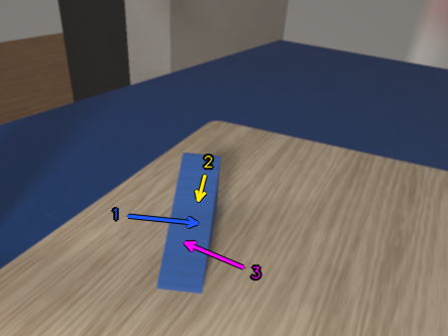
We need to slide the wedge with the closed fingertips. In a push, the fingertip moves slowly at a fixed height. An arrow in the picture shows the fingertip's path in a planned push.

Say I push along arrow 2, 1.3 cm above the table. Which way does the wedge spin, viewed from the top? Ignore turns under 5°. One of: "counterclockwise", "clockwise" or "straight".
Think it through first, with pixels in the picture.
The push goes from (204, 176) to (198, 200).
In the picture, it goes mostly down.
The center of mass is at (194, 214).
The push's line passes through the center of mass.
Pushing down, through the center of mass, slides it with almost no turn.
Answer: straight
